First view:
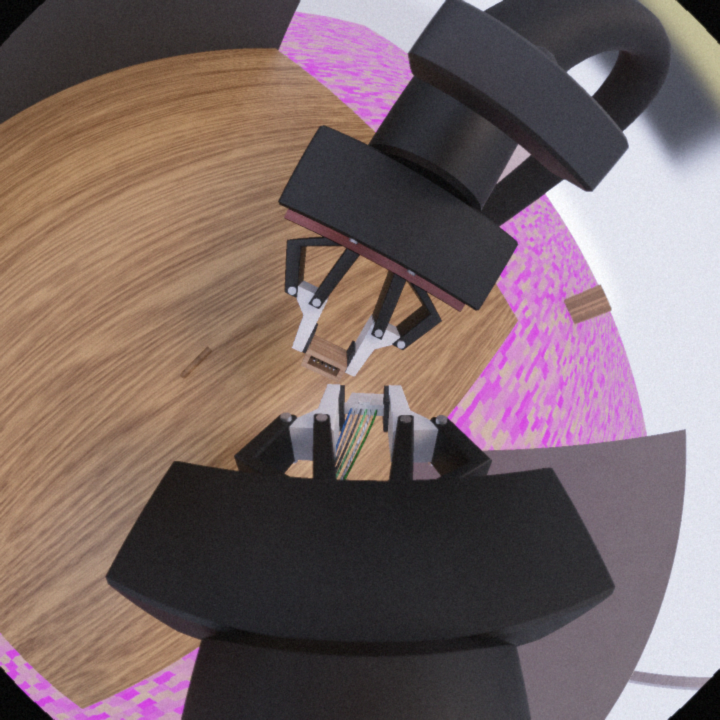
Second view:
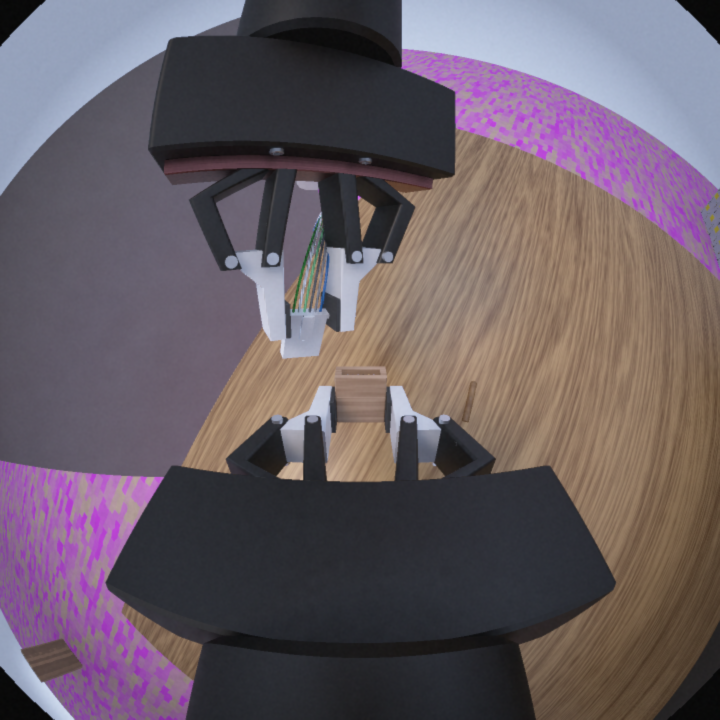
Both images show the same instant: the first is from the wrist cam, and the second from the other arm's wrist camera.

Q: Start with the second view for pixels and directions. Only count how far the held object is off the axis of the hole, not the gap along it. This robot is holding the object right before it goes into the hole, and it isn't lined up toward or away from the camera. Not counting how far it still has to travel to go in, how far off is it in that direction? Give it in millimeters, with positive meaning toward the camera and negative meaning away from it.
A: -6 mm
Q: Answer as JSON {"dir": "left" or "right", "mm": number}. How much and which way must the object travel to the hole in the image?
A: {"dir": "right", "mm": 29}
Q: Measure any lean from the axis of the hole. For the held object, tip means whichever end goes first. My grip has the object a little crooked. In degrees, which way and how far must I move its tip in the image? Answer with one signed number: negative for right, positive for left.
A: -13°
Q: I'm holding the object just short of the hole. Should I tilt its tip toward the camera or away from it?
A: Toward the camera.
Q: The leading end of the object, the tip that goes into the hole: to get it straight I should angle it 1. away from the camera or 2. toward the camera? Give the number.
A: 2
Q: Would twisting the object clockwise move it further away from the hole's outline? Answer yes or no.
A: No
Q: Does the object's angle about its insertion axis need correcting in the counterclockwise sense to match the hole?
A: No.
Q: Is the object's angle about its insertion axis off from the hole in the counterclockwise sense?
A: Yes.
